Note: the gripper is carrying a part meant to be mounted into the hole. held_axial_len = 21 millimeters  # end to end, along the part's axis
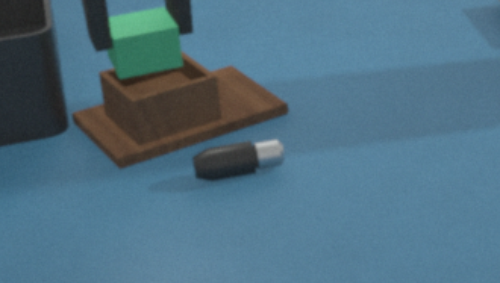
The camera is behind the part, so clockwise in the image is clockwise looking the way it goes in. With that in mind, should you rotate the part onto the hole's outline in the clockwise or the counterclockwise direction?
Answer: Rotate it in the counterclockwise direction.

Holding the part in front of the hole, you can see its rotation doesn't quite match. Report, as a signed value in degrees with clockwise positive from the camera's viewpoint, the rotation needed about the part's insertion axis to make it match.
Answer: -11 degrees

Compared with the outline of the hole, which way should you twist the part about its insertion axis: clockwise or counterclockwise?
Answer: Twist it counterclockwise.

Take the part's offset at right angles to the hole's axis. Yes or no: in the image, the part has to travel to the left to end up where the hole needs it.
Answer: No
